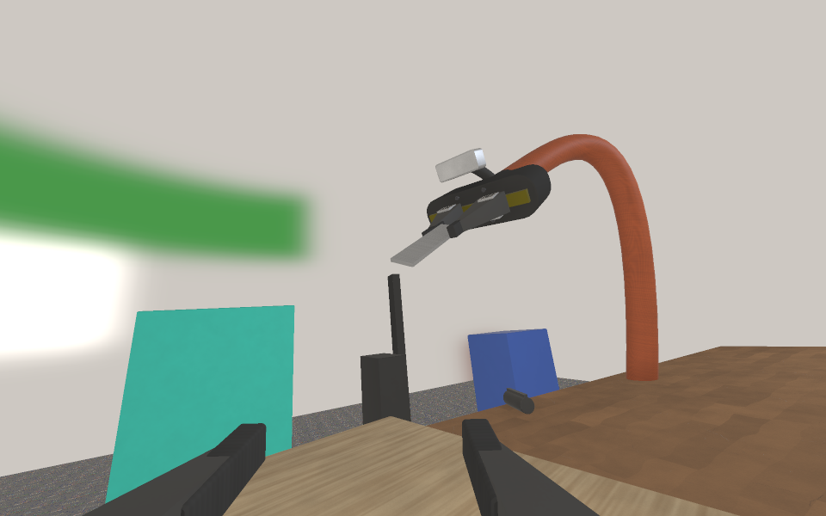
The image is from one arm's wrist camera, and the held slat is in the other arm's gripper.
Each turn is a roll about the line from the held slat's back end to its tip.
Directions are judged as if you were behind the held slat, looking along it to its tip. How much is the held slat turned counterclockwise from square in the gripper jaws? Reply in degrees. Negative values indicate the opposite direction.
18
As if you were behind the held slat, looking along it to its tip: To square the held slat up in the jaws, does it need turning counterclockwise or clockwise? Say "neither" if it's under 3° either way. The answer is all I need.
Clockwise
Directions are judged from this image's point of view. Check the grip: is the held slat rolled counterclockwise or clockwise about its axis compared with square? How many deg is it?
Clockwise, 18°
